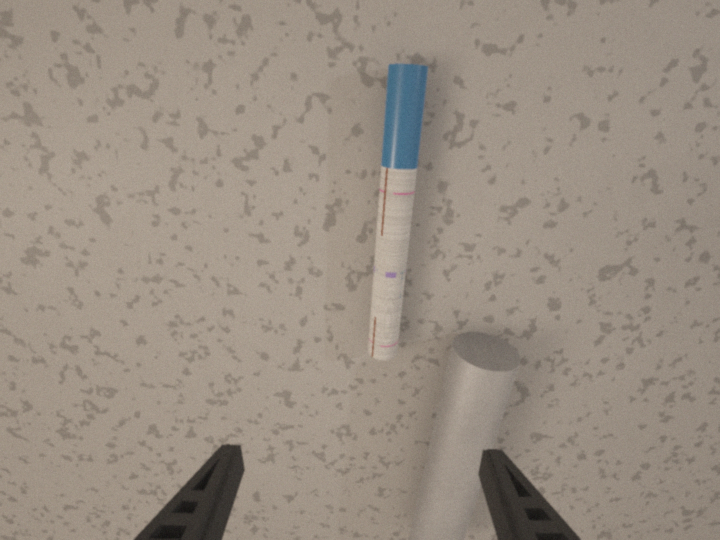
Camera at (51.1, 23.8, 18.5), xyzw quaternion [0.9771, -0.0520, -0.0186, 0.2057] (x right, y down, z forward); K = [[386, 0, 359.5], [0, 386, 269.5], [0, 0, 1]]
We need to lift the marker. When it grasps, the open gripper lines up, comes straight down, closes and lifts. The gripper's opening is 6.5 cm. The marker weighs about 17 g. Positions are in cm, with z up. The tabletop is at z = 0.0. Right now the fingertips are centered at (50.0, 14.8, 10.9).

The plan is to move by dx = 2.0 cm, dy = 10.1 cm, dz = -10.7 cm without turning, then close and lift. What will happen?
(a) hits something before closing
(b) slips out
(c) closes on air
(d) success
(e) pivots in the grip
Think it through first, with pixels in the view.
Open fingertips: (309, 67) and (463, 68)
Their height above the table: 0.2 cm
Way in: clear.
The fingers overlap it by 1.4 cm from their tips.
Width at the pads: 1.5 cm
Once gripped, the pads press on it head-on.
Weight: about 17 g
Center of mass: (393, 229), 6.8 cm horizontally from the middle of where it's gripped
The pads can hold that.
Answer: d
